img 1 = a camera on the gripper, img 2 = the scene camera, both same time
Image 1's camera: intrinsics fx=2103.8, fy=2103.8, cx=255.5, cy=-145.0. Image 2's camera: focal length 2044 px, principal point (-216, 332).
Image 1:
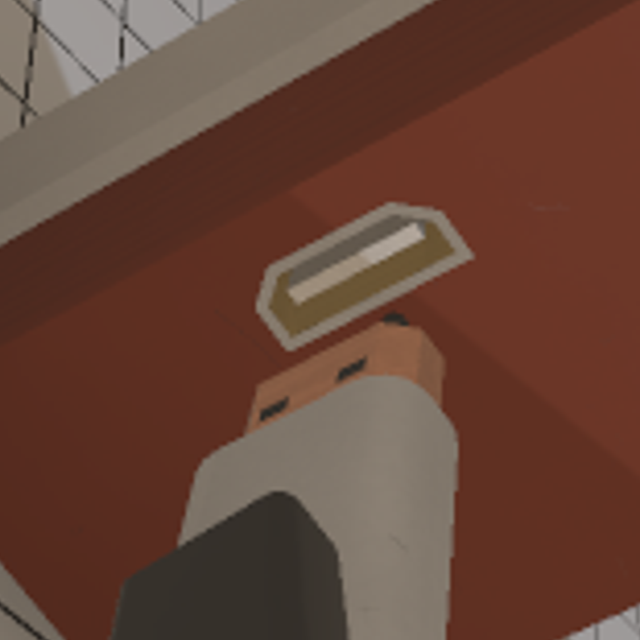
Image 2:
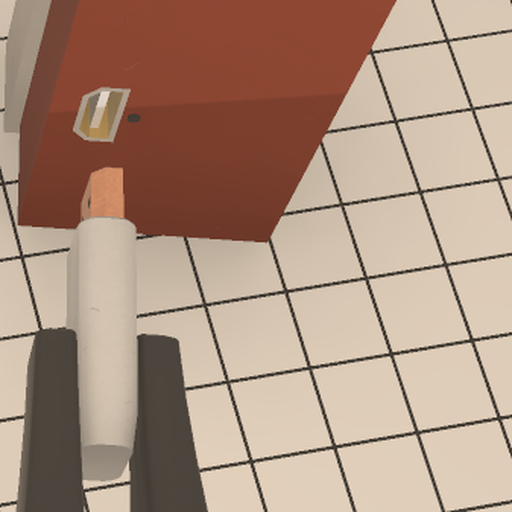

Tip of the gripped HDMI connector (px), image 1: (338, 376)
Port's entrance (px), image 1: (354, 270)
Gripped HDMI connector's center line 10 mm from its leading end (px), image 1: (323, 471)
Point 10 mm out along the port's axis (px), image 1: (340, 349)
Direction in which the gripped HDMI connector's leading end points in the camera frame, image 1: [0.13, -0.36, 0.92]
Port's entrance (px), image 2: (99, 114)
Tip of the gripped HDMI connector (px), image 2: (100, 188)
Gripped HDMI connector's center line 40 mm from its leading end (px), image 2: (101, 433)
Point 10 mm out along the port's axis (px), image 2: (99, 171)
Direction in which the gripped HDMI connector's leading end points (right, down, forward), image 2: [0.06, -0.91, 0.41]
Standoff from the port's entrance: 12.9 mm
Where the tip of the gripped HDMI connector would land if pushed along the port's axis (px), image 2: (101, 114)
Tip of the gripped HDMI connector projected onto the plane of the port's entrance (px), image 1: (355, 272)
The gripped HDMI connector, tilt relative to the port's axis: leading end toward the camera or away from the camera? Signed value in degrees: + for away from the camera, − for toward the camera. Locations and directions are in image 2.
0.2
